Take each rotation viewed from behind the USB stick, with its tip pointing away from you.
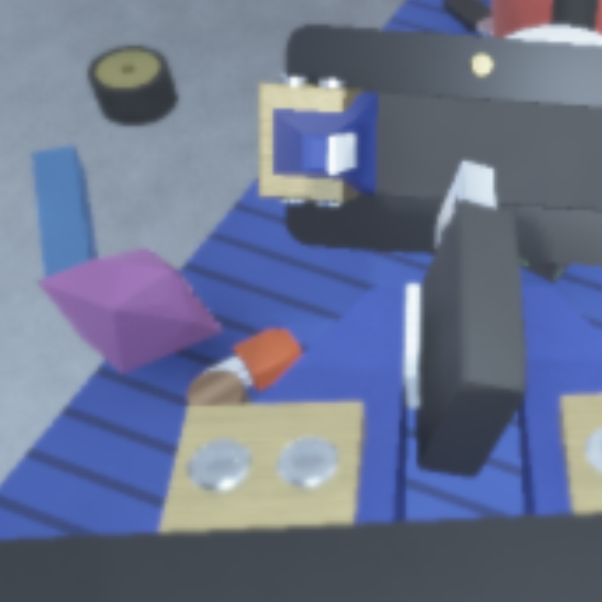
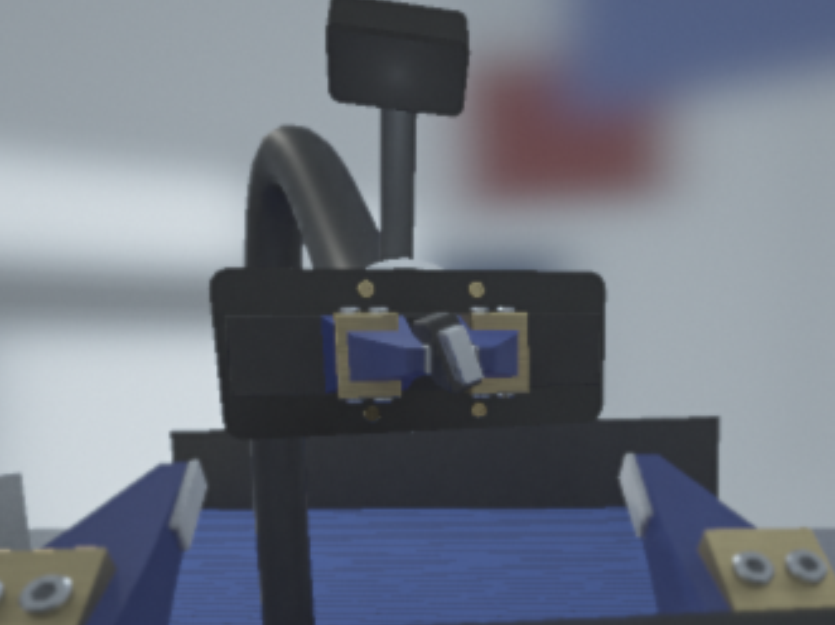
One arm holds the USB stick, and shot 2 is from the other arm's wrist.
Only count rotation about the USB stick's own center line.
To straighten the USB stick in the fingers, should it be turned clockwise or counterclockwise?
counterclockwise
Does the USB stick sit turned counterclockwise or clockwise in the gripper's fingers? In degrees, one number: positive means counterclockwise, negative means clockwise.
-20
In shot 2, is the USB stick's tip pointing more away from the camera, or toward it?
toward
